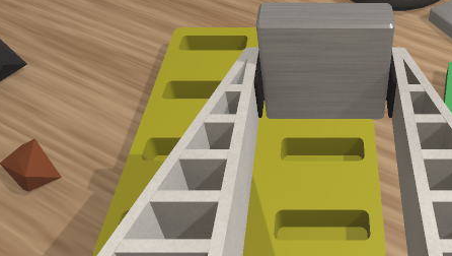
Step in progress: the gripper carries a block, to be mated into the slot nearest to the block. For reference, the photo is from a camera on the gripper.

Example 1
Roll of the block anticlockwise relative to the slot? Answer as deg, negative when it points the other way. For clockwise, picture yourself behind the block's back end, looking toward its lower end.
0

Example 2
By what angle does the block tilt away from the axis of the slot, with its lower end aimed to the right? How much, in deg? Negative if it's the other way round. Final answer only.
0

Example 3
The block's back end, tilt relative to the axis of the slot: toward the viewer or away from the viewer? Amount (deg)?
0°
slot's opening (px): [322, 224]
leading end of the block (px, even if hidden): [325, 107]
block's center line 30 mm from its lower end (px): [325, 32]
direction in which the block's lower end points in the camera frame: [0.00, 0.75, 0.66]
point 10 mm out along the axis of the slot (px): [322, 211]

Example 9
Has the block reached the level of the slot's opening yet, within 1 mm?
no
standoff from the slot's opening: 69.8 mm
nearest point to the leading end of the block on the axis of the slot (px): [321, 107]
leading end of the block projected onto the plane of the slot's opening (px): [325, 224]
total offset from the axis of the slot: 1.2 mm
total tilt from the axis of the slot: 0°
